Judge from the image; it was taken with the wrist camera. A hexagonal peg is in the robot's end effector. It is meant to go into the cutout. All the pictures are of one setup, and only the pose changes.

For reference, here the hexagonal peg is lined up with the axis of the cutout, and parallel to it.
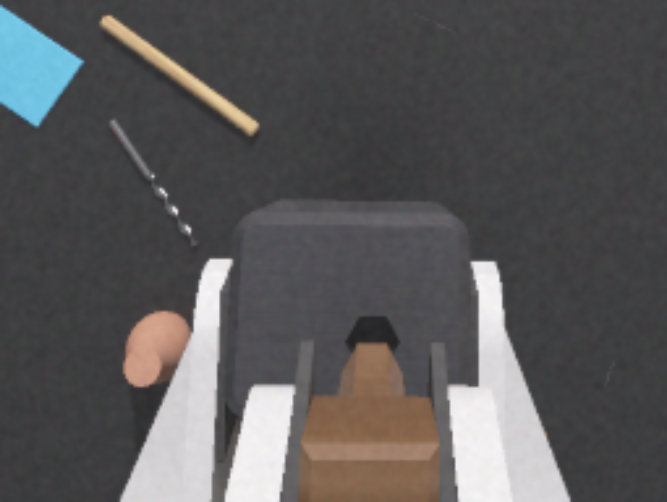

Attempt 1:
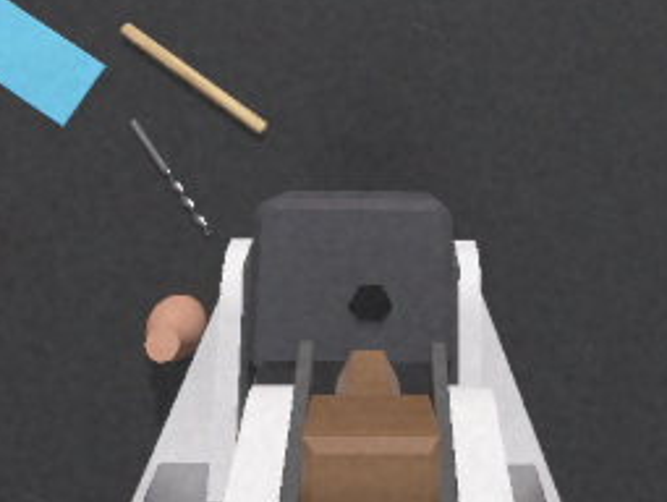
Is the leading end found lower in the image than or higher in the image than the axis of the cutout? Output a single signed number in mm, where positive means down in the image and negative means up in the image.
2
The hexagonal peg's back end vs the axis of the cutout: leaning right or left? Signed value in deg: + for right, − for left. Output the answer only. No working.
1
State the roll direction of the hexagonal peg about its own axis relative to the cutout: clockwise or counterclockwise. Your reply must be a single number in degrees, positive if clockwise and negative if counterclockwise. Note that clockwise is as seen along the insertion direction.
0
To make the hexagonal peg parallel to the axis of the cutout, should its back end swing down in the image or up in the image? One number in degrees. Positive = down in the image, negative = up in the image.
1
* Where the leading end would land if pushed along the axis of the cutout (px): (370, 315)
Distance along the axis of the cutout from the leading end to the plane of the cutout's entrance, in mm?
Unclear from nearly end-on: roughly 42 to 62 mm. A side view would settle it.

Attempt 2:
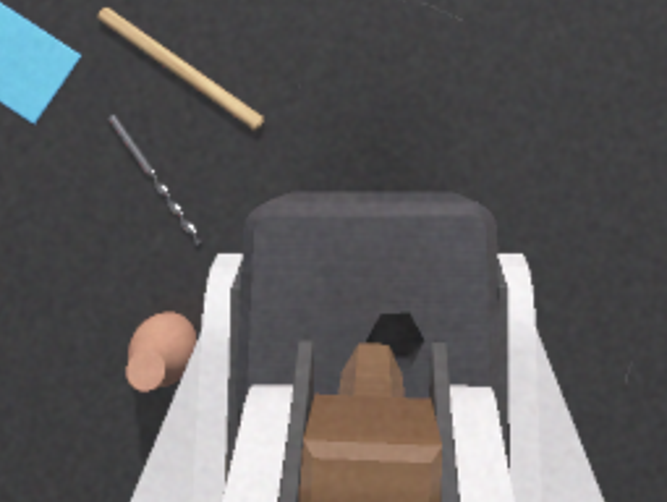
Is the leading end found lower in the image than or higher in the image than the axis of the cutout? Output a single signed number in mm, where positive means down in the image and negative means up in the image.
2
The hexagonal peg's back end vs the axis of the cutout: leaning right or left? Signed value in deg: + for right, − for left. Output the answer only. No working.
0
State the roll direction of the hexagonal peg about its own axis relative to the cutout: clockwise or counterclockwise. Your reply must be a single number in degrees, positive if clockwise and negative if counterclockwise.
3
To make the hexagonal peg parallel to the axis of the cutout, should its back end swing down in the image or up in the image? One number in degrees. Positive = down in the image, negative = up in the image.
0
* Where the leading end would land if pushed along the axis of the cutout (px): (372, 357)
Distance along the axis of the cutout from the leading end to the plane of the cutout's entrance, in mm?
Unclear from nearly end-on: roughly 2 to 18 mm. A side view would settle it.

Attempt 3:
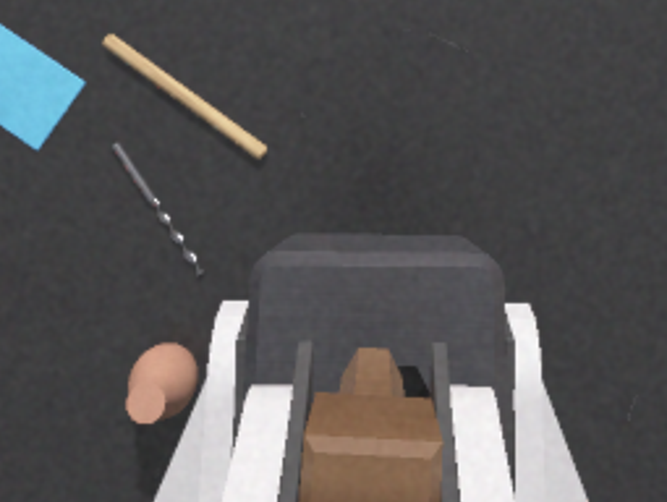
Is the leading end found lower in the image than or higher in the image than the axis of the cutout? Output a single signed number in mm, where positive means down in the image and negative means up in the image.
-5
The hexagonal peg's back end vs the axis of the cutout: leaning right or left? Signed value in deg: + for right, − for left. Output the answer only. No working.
0
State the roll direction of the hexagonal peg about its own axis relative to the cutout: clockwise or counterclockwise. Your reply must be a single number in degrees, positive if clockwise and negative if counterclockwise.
3
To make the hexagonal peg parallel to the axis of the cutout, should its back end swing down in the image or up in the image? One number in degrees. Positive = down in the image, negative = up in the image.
0
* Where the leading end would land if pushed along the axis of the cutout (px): (372, 360)
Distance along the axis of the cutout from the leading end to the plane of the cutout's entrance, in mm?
Unclear from nearly end-on: roughly 3 to 20 mm. A side view would settle it.

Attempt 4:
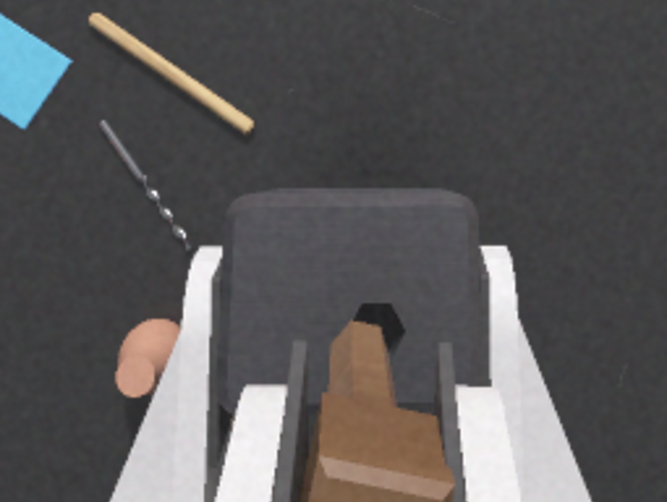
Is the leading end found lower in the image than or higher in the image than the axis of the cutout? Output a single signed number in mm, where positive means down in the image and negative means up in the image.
1
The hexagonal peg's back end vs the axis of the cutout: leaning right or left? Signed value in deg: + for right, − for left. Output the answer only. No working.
2
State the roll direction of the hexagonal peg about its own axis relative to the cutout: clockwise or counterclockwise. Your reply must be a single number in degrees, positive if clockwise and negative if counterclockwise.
12
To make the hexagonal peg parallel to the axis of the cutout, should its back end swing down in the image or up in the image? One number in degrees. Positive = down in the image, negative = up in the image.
-6
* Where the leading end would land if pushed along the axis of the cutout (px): (360, 338)
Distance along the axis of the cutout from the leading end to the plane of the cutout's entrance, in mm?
Unclear from nearly end-on: roughly 1 to 17 mm. A side view would settle it.

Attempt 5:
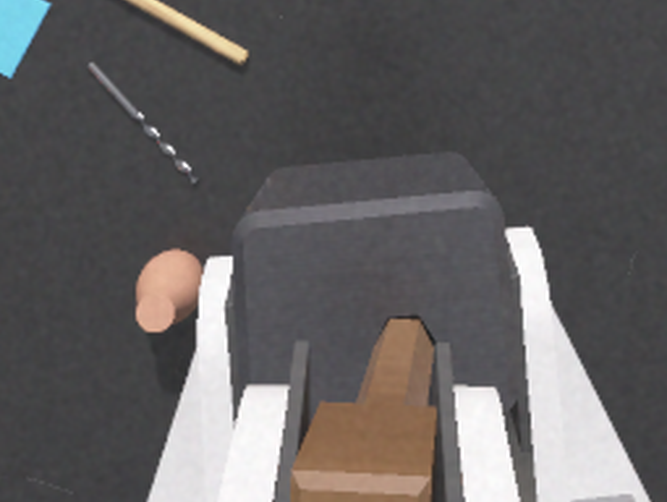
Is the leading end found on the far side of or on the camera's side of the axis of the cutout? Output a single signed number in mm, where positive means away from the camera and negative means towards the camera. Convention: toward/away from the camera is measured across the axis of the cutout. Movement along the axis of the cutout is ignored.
0
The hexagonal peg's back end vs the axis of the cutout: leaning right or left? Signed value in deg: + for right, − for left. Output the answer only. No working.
-6
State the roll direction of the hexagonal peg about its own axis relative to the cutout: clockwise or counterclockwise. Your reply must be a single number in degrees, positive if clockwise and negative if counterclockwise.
6
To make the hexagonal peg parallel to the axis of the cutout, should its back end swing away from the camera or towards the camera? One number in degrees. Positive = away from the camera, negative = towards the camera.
3
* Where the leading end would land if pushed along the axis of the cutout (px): (404, 344)
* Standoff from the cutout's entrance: 1 mm
